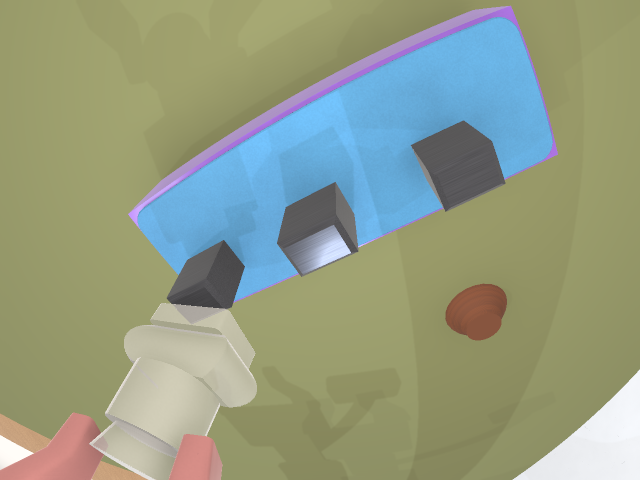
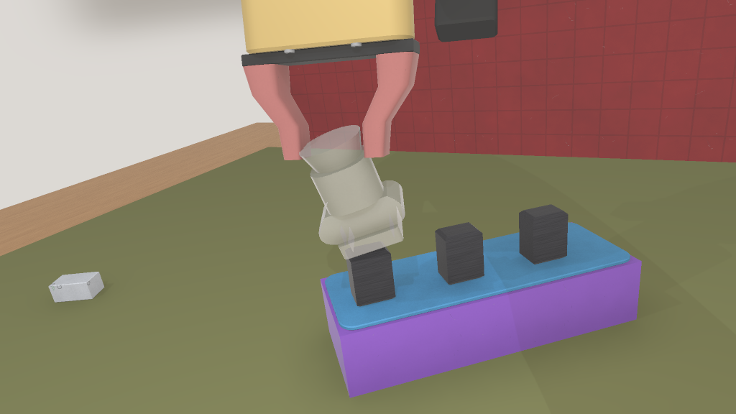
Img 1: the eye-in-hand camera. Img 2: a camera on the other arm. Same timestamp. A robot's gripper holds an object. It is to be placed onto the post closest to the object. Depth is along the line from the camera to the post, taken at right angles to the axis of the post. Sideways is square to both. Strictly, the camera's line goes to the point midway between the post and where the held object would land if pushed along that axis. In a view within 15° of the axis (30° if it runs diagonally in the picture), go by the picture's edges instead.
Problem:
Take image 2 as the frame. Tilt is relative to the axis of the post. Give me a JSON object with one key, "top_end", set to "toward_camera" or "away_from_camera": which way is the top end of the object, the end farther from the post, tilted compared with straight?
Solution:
{"top_end": "toward_camera"}
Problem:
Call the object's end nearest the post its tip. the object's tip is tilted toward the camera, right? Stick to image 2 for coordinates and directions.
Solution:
no
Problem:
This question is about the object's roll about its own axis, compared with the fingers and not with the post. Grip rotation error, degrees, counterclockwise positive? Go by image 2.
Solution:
+13°
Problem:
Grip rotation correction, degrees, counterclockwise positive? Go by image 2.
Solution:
-13°
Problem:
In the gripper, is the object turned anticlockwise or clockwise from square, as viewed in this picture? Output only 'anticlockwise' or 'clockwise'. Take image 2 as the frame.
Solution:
anticlockwise
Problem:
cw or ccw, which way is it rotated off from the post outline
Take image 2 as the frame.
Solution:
cw
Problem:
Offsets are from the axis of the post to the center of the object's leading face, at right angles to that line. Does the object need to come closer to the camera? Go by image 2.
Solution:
No.
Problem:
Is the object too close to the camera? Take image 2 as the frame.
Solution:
Yes.
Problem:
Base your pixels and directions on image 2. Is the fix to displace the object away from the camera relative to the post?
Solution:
Yes
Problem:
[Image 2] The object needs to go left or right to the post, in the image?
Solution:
Left
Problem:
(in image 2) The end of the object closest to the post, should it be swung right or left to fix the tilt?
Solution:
It should be swung left.
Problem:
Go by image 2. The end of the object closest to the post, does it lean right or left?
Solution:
It leans right.
